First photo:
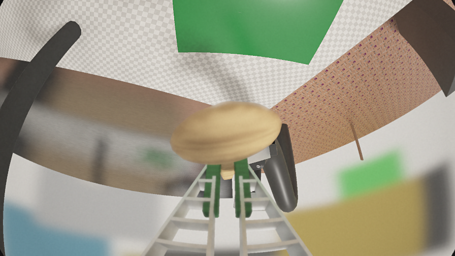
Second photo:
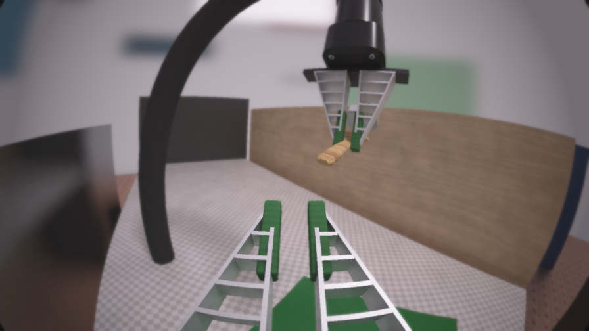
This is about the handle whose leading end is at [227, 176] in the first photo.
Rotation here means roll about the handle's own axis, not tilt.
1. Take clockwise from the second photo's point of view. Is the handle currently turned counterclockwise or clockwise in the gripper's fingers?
clockwise
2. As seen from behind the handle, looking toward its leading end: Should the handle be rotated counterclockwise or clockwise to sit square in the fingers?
clockwise
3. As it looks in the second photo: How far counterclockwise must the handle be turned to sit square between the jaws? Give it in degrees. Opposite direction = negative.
+10.6
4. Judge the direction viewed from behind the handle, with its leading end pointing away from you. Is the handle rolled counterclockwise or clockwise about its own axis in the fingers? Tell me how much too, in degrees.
counterclockwise, 10.6°
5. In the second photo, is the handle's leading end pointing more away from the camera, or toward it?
toward
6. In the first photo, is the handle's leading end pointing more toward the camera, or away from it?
away
